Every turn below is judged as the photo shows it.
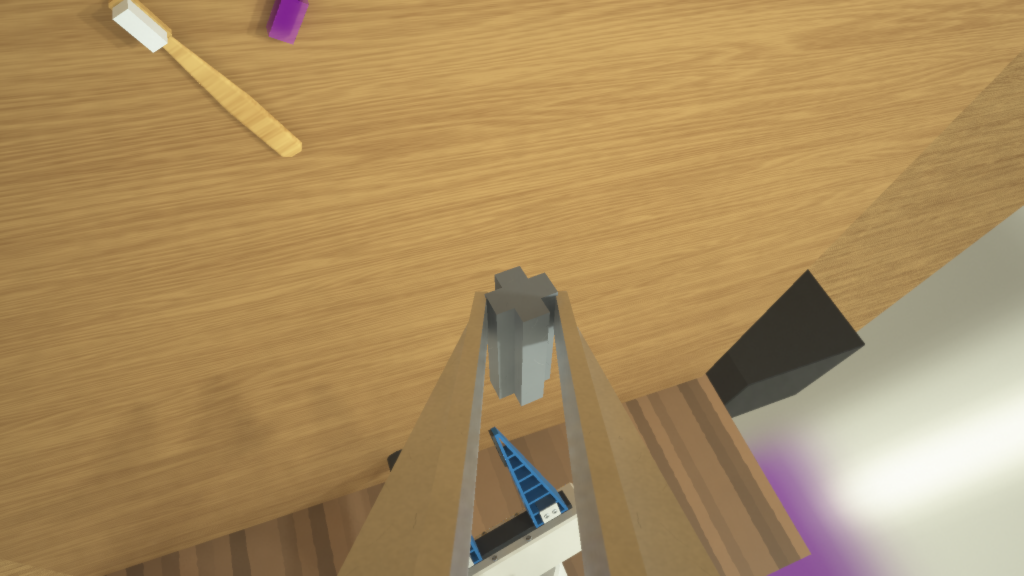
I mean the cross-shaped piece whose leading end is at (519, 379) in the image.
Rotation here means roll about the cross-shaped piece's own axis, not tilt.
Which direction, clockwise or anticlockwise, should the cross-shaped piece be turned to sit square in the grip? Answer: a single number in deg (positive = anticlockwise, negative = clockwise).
-25
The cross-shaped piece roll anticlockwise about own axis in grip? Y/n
Yes
